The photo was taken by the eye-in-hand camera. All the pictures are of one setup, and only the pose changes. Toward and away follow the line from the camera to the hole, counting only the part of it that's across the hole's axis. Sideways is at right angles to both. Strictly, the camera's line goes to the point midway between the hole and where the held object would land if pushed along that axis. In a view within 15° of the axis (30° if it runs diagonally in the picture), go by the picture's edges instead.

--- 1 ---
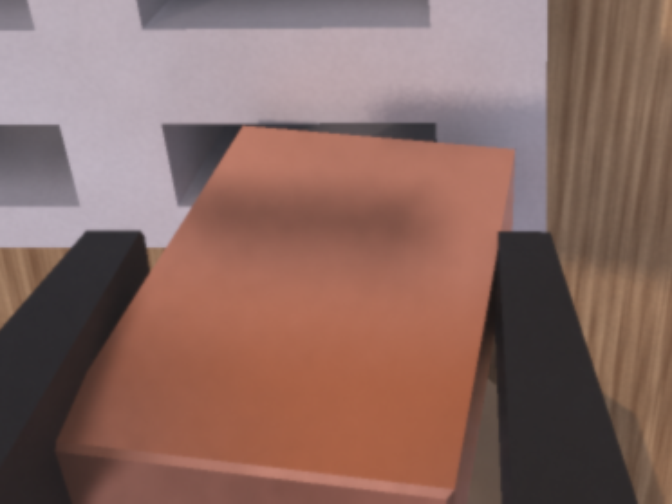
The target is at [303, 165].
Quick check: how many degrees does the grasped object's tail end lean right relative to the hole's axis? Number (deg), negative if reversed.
-4
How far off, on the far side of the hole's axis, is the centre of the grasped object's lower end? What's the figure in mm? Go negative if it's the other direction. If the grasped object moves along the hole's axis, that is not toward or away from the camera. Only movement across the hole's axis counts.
-4.6
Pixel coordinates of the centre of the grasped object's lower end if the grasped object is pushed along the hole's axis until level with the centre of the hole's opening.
[383, 161]

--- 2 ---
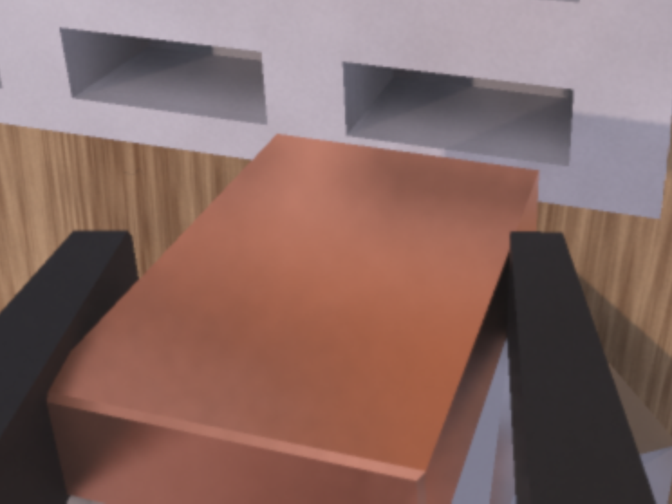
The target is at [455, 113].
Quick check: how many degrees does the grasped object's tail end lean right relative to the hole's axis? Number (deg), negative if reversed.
0
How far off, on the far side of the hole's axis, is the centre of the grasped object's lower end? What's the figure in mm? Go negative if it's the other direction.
-0.3
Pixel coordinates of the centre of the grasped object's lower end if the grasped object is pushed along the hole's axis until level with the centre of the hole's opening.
[454, 111]

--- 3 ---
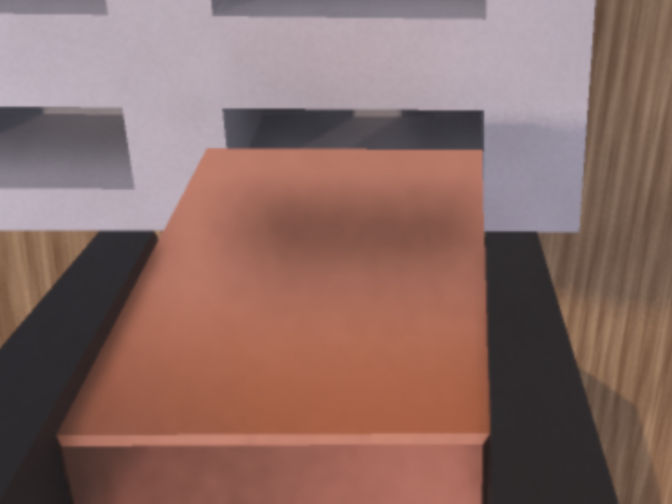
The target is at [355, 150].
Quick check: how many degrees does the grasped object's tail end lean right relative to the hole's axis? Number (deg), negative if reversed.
0
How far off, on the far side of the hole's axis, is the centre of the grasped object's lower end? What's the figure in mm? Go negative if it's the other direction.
0.0
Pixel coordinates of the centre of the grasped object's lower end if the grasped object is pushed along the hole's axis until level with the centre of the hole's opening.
[355, 150]

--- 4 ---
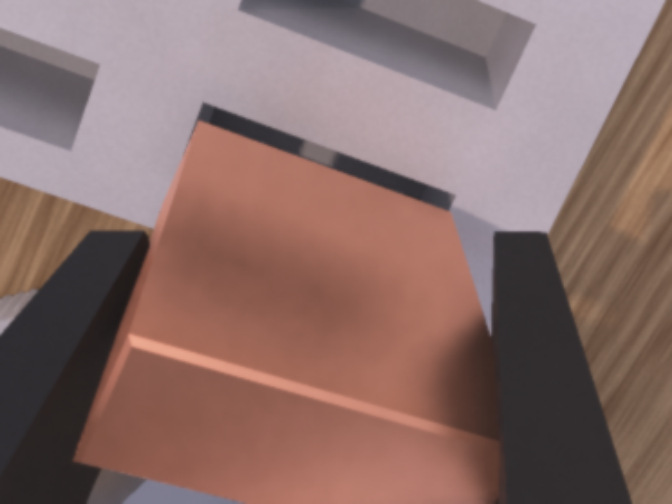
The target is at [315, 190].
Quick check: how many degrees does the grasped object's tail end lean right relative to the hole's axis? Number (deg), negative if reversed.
6
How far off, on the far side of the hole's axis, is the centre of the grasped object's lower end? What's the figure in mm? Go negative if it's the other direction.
0.0
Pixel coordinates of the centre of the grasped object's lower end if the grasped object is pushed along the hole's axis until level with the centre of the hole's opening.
[315, 190]

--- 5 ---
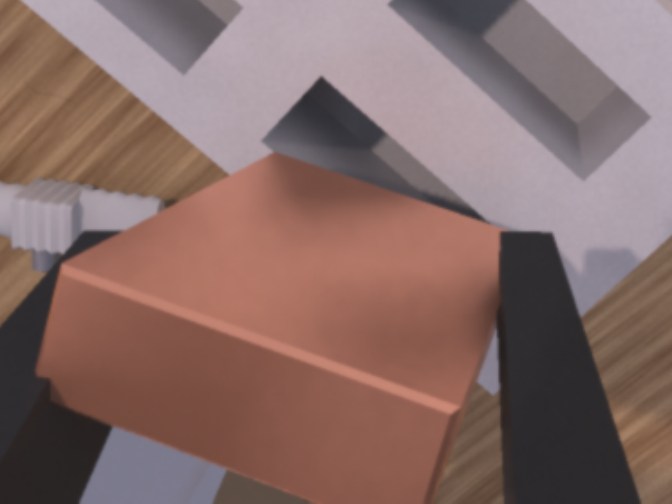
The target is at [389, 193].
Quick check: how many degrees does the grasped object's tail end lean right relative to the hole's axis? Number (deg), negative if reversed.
-9
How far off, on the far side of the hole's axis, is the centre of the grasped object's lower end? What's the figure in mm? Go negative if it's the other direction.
2.4
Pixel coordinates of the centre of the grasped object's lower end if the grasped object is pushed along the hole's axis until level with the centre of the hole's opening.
[395, 211]

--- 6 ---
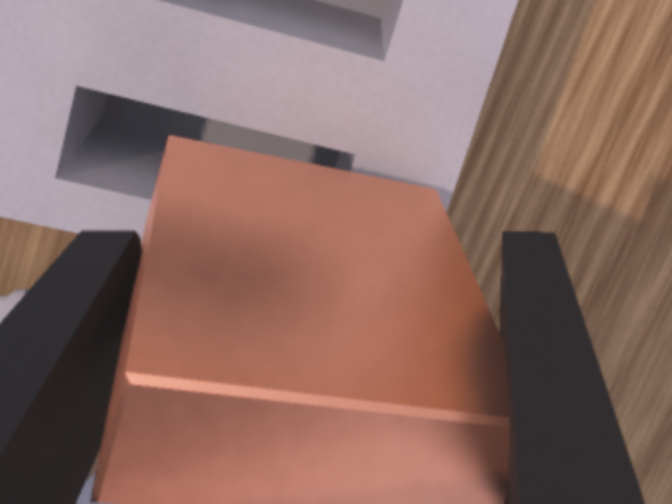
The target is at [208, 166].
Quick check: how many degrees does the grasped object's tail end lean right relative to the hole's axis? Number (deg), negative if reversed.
7
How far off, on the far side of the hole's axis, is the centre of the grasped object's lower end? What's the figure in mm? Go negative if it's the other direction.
1.0
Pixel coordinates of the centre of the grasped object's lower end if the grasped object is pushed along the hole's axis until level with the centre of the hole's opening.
[297, 192]

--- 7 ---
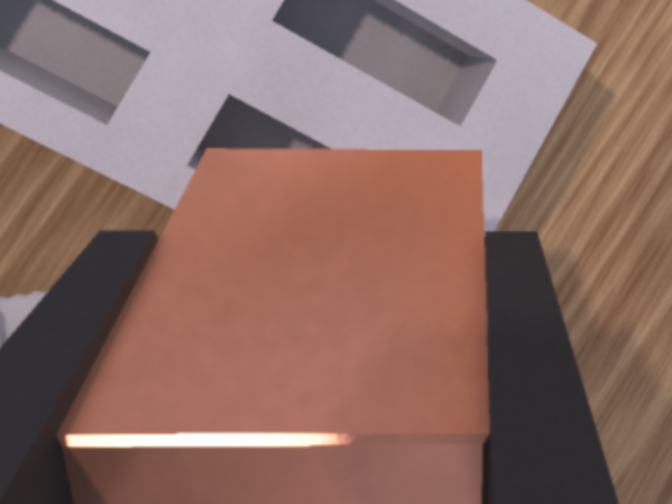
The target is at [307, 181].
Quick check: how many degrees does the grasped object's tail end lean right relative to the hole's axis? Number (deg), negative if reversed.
-12
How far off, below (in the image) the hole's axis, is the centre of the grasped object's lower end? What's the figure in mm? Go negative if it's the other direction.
-4.9
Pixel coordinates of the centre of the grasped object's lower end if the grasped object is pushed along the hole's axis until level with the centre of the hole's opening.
[327, 153]

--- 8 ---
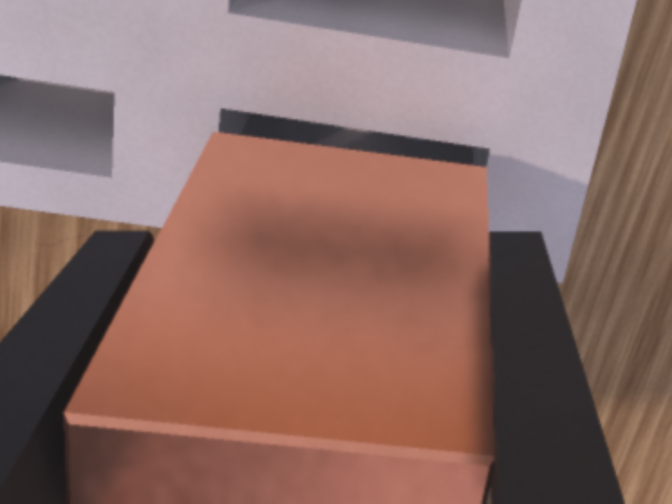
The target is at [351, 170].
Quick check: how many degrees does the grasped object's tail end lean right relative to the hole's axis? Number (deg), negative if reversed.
0
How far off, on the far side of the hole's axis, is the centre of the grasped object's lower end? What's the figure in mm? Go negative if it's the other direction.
-0.1
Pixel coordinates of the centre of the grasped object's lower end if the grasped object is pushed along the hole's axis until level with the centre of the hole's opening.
[351, 169]
